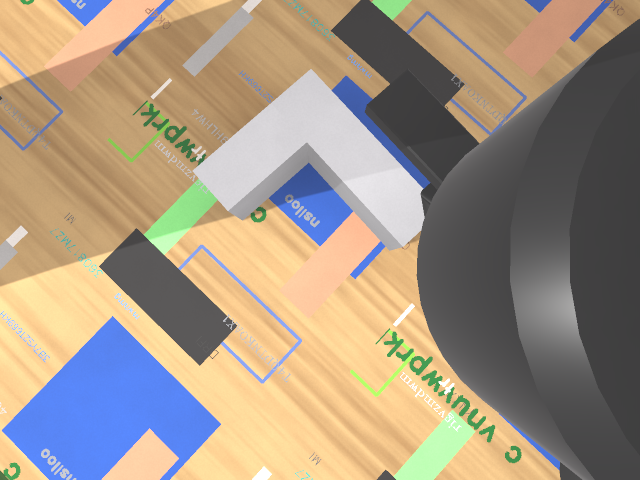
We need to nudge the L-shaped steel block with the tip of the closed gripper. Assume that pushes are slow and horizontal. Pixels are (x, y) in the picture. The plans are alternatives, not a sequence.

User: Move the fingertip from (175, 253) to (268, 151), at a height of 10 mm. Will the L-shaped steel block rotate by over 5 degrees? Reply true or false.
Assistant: true

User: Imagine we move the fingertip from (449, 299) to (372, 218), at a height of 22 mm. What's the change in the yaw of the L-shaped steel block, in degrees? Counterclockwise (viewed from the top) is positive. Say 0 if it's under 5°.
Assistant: 0

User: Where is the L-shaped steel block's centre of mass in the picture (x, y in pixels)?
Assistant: (319, 166)
